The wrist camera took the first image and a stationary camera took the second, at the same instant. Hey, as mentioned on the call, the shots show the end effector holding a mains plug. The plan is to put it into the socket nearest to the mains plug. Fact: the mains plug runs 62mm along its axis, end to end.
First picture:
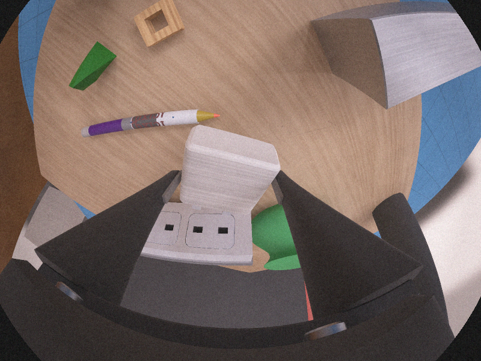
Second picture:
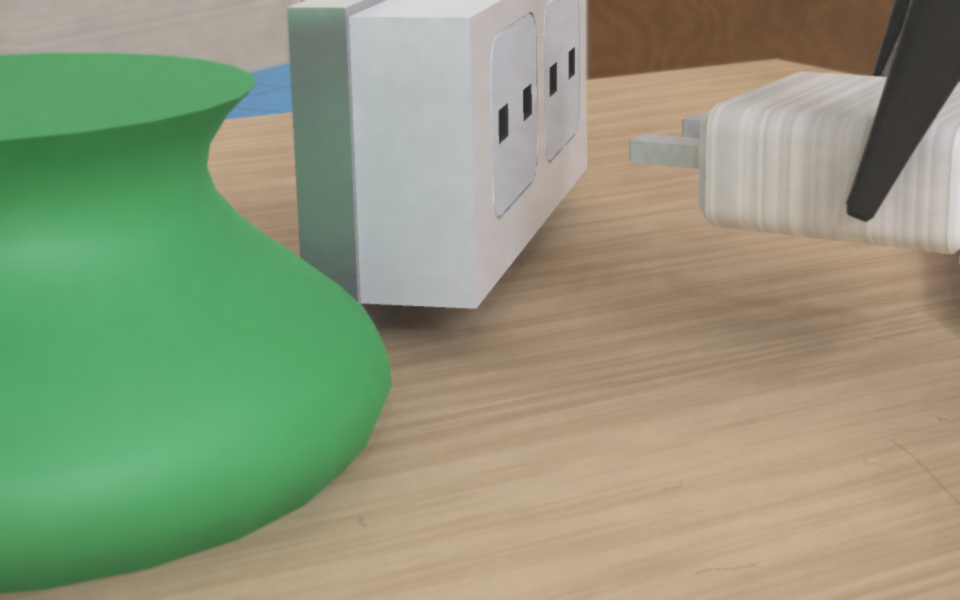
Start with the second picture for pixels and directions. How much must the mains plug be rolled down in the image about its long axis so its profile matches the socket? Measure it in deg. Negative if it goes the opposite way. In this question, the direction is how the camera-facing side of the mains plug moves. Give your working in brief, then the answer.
Across its tip, its midline runs from (662, 147) to (662, 125)
Matched to the socket, that would run from (662, 147) to (662, 125)
So it's rolled about 0°
=> 0
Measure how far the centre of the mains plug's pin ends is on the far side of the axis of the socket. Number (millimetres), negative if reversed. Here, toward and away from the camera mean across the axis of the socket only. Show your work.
The second picture: tip at (662, 136), socket at (515, 112)
The first picture: tip at (211, 210), socket at (210, 230)
Let g be the gap along the axis, d the offset away from the second picture's camera, and s the offset downward in the second picture
s ≈ 3.9 mm
In the second picture it looks 26.8 mm out along the axis: 0.98 g + 0.2 d = 26.8
In the first picture it looks 5.3 mm across the axis (right is positive): -0.84 d + 0.54 s = 5.3
Solving: g = 28.1 mm, d = -3.8 mm
=> -3.8
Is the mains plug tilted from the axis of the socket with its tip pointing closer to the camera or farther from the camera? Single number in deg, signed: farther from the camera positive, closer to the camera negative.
18
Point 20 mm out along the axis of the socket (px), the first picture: (206, 219)
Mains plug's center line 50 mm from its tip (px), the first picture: (230, 161)
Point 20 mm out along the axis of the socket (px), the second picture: (621, 114)
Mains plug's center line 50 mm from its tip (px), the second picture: (934, 161)
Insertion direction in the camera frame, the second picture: [-0.97, -0.04, 0.22]
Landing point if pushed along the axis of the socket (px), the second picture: (511, 133)
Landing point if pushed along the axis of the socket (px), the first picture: (215, 227)
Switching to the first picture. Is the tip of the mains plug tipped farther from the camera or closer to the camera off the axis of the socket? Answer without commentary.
Farther
